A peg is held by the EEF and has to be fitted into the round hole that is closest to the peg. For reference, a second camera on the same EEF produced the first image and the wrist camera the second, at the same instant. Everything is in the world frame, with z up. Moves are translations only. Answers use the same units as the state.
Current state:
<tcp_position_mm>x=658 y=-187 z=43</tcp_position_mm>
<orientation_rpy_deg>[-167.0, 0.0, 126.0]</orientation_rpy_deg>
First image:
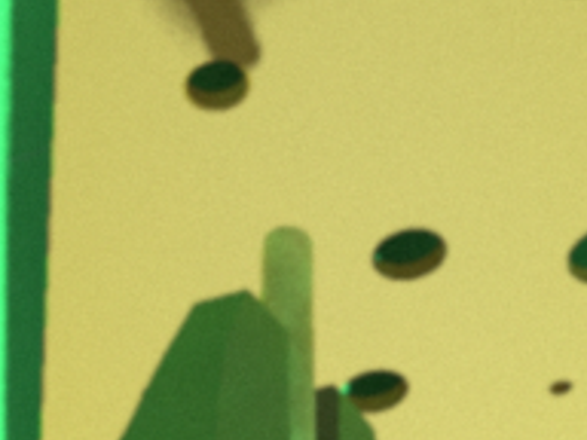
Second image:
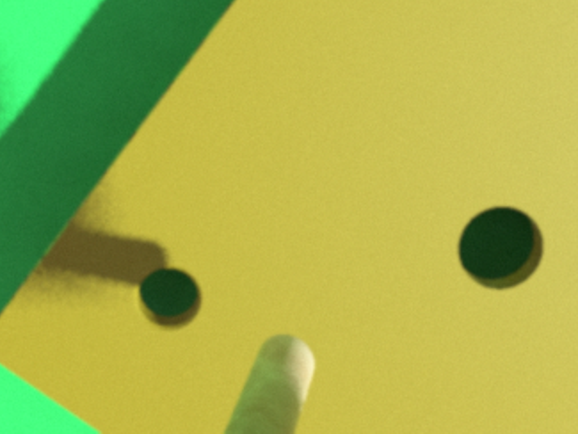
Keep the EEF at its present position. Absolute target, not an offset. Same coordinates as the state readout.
x=658 y=-187 z=43
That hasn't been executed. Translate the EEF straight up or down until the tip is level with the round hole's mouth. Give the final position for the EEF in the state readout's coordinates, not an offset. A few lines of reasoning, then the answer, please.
Now at x=658 y=-187 z=43
Move by x=0 y=0 z=-13
x: 658 + 0 = 658
y: -187 + 0 = -187
z: 43 - 13 = 30
Final answer: x=658 y=-187 z=30
